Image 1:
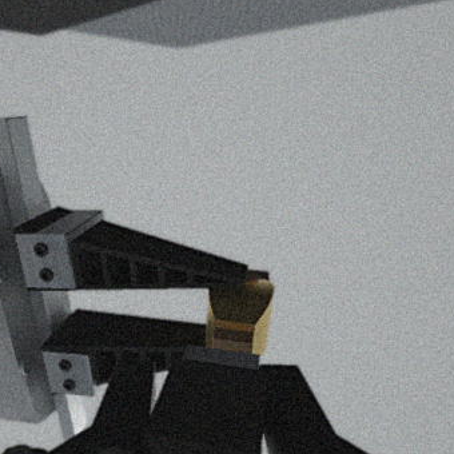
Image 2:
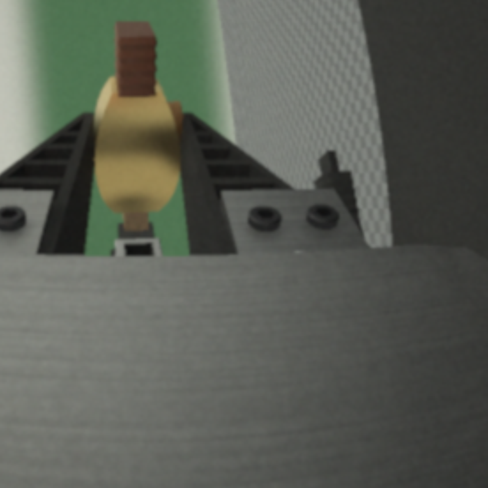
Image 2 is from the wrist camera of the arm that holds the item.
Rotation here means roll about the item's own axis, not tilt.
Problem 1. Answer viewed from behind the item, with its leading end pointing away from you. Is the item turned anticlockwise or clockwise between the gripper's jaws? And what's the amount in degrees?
5 degrees anticlockwise
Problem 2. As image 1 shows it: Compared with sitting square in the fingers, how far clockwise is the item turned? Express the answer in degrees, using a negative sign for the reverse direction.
5
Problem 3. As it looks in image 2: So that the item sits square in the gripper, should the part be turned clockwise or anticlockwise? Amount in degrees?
5 degrees clockwise
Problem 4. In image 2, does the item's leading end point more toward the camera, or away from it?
away
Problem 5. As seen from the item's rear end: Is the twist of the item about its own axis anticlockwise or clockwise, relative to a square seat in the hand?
anticlockwise
